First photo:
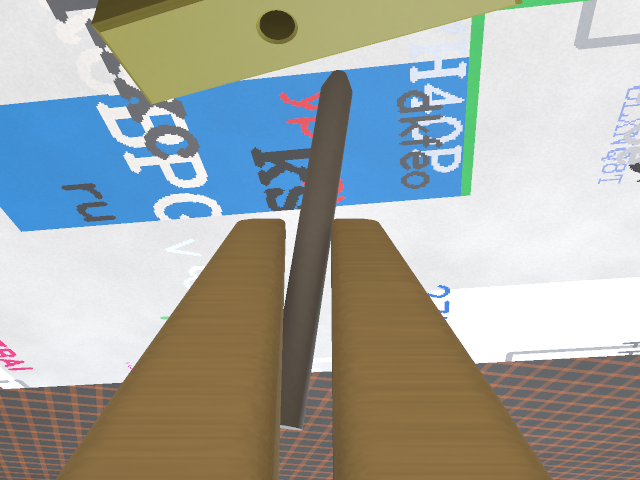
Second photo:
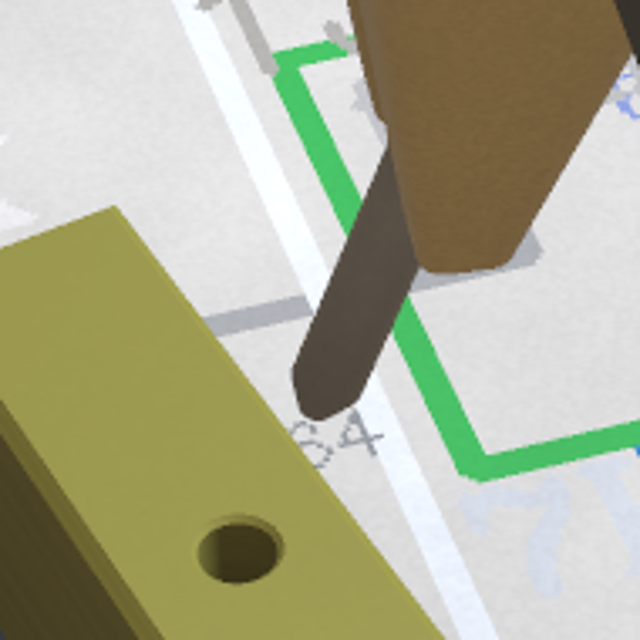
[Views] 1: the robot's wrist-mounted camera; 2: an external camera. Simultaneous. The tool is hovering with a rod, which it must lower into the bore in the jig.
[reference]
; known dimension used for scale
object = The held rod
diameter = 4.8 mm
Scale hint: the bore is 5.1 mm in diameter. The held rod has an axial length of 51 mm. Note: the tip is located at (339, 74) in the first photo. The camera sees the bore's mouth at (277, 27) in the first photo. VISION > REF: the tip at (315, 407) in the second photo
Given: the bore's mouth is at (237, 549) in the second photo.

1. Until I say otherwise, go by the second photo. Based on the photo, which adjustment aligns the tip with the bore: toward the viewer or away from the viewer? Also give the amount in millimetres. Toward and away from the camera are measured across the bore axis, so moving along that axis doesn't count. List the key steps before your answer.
The second photo: tip at (315, 407), bore at (237, 549)
The first photo: tip at (339, 74), bore at (277, 27)
Let g be the gap along the axis, d the offset away from the second photo's camera, and s the offset to the right in the second photo
s ≈ 5.2 mm
In the second photo it looks 8.9 mm out along the axis: 0.67 g + 0.75 d - 0.01 s = 8.9
In the first photo it looks 9.6 mm across the axis (right is positive): 1.0 d - 0.05 s = 9.6
Solving: g = 2.3 mm, d = 9.9 mm
Answer: toward, 9.9 mm
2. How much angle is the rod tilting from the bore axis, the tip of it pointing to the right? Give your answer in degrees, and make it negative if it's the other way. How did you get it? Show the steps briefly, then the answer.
Tip at (315, 407)
10 mm back along its center line: (358, 310)
If it were straight, that would be at (314, 295)
The difference has a component of 43.3 px to the right
At about 16.17 px/mm, that's 43.3 / 16.17 = 2.7 mm
Its back end leans asin(2.7 / 10) = 16° that way, so its tip points to the left
Answer: -16
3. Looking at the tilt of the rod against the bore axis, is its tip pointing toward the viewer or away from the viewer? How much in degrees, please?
away, 6°
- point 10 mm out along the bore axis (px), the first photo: (274, 74)
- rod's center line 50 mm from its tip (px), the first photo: (285, 416)
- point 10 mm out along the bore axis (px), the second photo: (233, 439)
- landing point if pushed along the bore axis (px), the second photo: (315, 433)
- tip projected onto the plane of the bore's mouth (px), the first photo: (339, 63)
